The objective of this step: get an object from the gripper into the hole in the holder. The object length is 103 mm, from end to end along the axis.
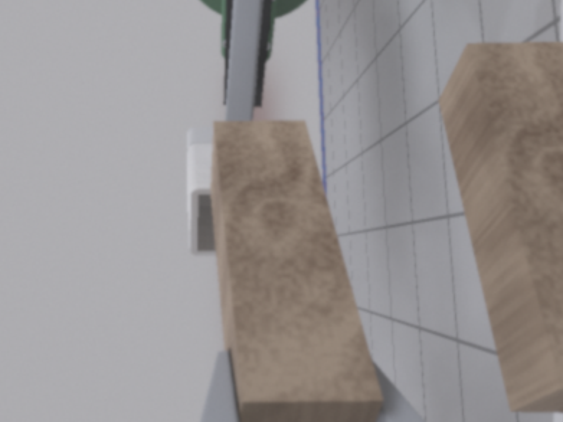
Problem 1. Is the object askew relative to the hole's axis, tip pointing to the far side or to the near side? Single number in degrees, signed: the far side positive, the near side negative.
0
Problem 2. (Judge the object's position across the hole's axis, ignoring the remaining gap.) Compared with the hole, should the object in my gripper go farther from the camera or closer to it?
It should go farther from the camera.
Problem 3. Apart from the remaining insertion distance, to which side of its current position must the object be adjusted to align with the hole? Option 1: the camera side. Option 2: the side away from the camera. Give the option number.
2
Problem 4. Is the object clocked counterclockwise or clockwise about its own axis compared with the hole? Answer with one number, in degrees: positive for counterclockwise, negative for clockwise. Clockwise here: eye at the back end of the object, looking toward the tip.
-1
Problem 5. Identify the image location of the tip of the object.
(255, 155)
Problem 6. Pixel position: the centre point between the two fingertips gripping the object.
(289, 363)
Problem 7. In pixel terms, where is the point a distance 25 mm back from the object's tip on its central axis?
(264, 204)
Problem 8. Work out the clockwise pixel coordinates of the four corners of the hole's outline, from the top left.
(198, 194), (283, 193), (276, 250), (197, 251)
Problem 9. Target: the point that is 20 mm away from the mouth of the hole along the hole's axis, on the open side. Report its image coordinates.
(243, 263)
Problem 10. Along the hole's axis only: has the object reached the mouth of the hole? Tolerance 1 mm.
yes
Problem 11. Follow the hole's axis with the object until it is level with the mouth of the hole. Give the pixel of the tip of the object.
(255, 154)
